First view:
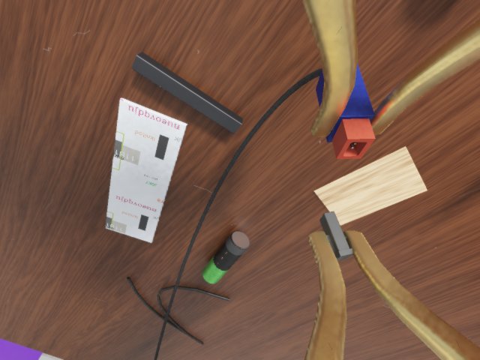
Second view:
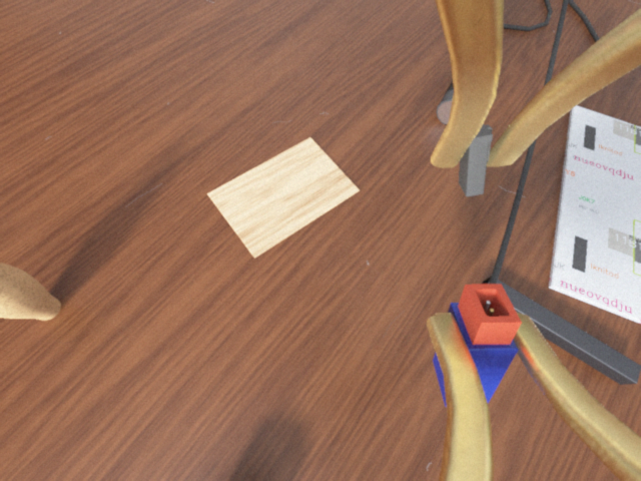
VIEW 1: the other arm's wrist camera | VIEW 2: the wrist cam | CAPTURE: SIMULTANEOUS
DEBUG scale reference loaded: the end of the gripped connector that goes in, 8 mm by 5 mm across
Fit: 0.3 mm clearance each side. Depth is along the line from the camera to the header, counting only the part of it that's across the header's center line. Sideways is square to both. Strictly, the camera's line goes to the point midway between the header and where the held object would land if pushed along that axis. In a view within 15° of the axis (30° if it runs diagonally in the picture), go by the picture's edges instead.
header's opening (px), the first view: [354, 149]
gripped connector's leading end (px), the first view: [326, 215]
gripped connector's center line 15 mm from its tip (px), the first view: [339, 248]
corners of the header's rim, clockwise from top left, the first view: [351, 142], [367, 141], [358, 156], [342, 156]
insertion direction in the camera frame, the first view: [-0.02, -0.88, 0.47]
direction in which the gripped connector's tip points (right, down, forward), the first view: [-0.20, -0.84, 0.50]
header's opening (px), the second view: [491, 302]
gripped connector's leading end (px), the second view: [470, 188]
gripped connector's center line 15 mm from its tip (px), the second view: [474, 142]
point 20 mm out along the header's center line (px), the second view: [518, 239]
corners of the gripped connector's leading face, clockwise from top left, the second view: [457, 182], [474, 179], [483, 194], [465, 197]
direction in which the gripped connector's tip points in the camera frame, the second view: [0.21, 0.73, 0.65]
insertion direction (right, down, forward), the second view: [0.03, 0.77, 0.64]
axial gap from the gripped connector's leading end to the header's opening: 12.0 mm
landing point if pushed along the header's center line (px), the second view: [461, 221]
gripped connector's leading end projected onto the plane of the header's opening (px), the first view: [322, 191]

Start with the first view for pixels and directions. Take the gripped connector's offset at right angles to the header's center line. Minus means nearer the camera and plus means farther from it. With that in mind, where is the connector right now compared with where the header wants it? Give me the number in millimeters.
+30.0 mm

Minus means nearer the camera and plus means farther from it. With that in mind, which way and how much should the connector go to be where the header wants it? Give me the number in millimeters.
-30.0 mm

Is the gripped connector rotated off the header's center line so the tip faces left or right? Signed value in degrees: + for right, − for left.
-10.5

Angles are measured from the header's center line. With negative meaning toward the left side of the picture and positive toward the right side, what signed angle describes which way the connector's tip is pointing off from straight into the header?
-10.5°

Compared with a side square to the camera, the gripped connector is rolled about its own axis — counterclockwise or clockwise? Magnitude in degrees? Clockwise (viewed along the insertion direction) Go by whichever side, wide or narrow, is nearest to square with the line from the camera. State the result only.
clockwise, 22.3°

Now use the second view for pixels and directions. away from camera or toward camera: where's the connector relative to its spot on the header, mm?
away from camera, 30.8 mm

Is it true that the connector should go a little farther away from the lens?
No
